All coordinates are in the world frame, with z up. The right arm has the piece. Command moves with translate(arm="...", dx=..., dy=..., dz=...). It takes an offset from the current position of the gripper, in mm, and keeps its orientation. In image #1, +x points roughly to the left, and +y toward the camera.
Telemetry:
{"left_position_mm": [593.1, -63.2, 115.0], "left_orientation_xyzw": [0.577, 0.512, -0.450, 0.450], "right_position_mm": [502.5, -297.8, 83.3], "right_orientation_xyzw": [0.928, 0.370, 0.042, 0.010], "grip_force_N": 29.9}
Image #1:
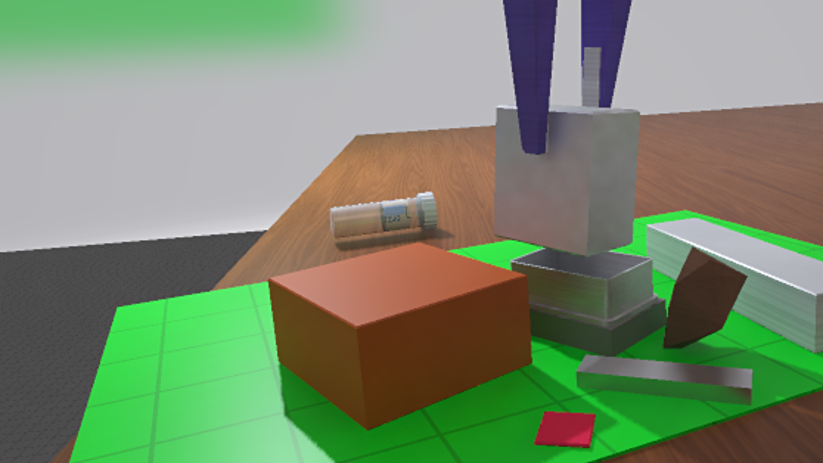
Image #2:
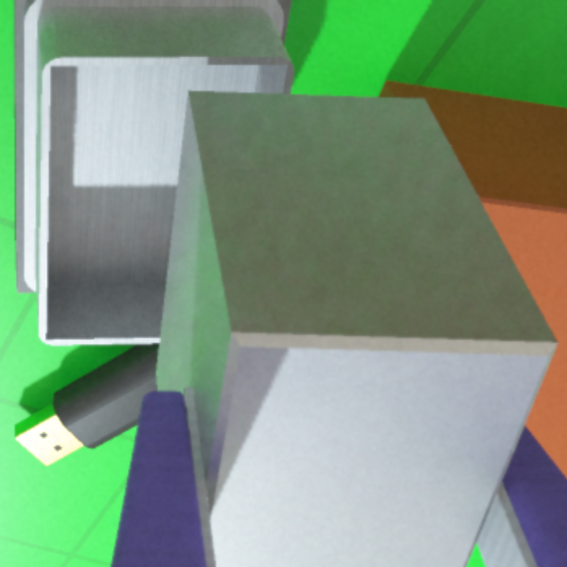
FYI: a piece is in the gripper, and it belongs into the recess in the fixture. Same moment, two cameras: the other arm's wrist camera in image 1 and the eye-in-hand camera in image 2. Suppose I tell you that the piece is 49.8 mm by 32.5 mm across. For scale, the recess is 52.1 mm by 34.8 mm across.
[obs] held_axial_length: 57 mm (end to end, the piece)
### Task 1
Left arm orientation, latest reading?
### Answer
[0.577, 0.512, -0.450, 0.450]
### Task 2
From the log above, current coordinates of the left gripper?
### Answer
[593.1, -63.2, 115.0]
